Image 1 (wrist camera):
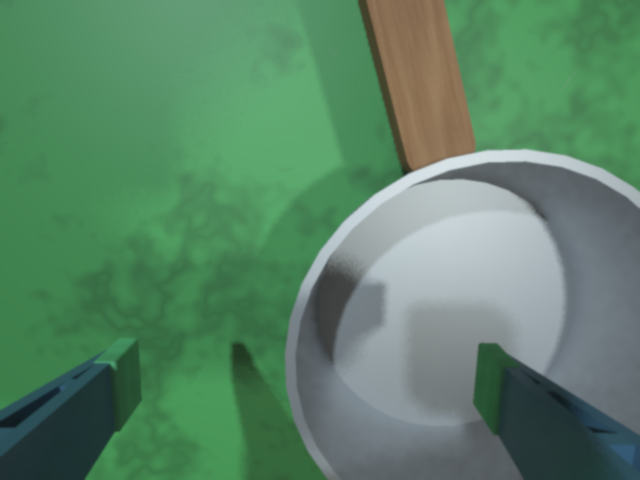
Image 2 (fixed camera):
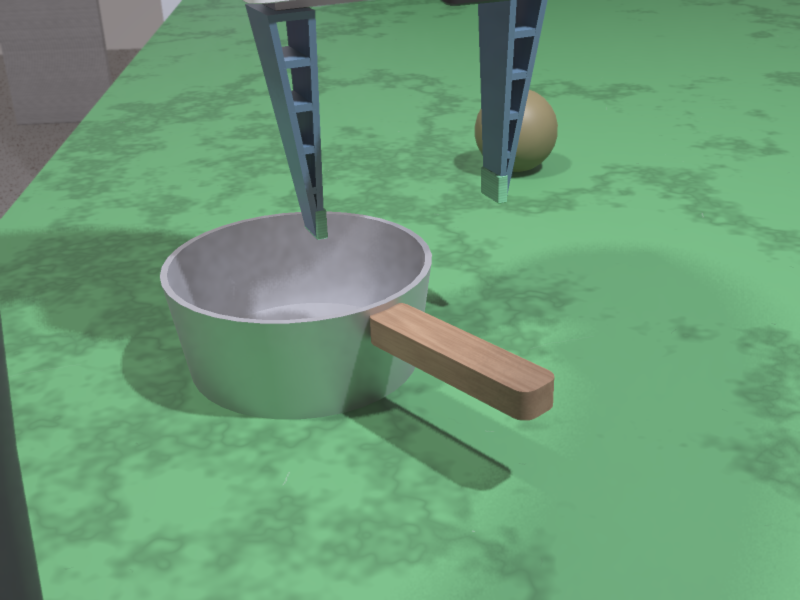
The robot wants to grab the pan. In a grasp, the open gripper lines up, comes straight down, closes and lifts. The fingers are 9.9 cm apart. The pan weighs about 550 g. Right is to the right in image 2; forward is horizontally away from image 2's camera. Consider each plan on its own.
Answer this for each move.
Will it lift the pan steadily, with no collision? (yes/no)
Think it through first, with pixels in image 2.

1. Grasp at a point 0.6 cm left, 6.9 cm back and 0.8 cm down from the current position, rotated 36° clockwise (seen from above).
Open fingertips: (297, 277) and (500, 290)
Their height above the table: 6.6 cm
Way in: clear.
Between the pads: nothing. They close 0.7 cm short of it.
Answer: no

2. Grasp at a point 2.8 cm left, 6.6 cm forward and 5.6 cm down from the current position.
Open fingertips: (289, 277) and (436, 245)
Their height above the table: 1.7 cm
Way in: a finger hits the pan at (282, 214).
Answer: no
